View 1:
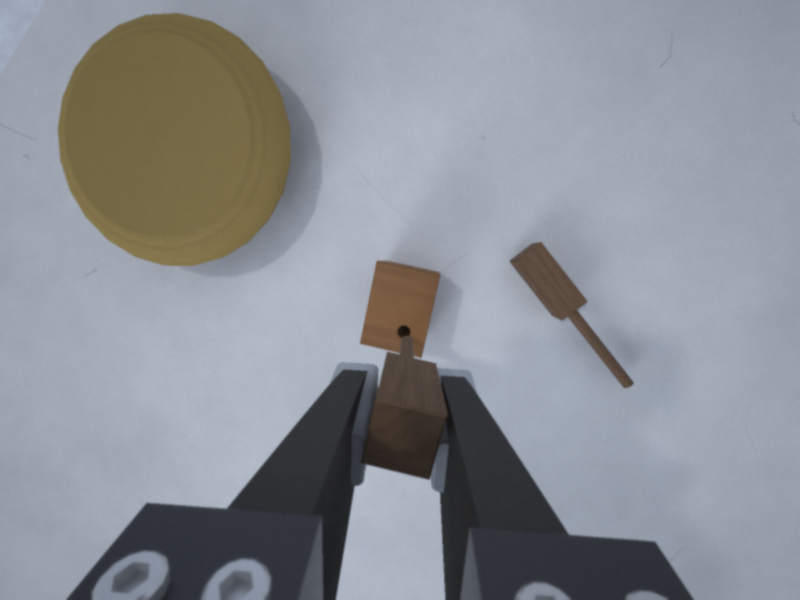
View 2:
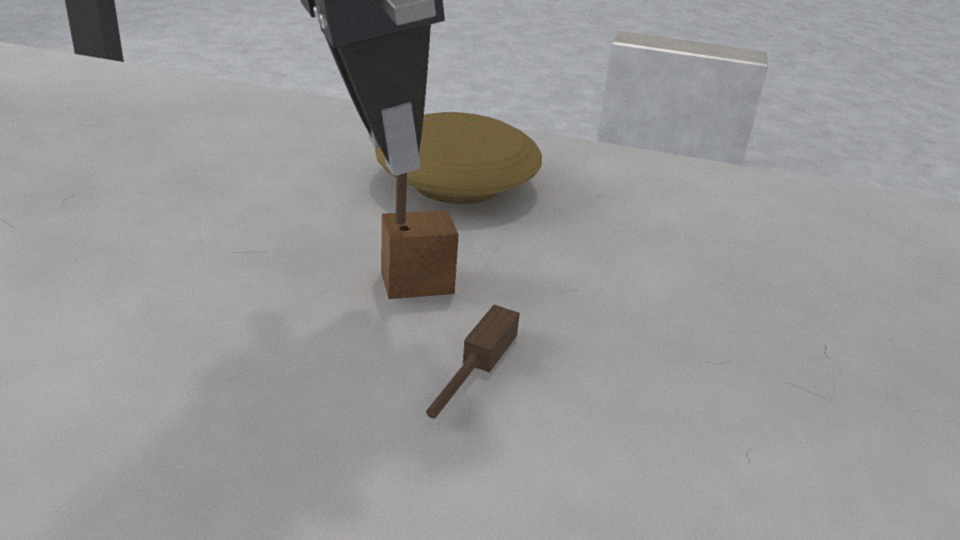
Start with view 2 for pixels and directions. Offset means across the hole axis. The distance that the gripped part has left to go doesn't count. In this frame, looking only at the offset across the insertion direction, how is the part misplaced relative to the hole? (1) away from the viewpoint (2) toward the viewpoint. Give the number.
2

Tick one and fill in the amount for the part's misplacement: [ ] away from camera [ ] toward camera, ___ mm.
Toward camera, 2.3 mm

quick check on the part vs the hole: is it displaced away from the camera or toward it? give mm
toward the camera, 2.3 mm

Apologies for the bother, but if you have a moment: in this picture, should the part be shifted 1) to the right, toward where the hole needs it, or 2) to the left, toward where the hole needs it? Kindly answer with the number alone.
1

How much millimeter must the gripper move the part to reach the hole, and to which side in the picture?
1.9 mm to the right

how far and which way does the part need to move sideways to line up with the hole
1.9 mm right

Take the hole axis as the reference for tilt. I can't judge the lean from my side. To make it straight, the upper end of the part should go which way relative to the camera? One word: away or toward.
away
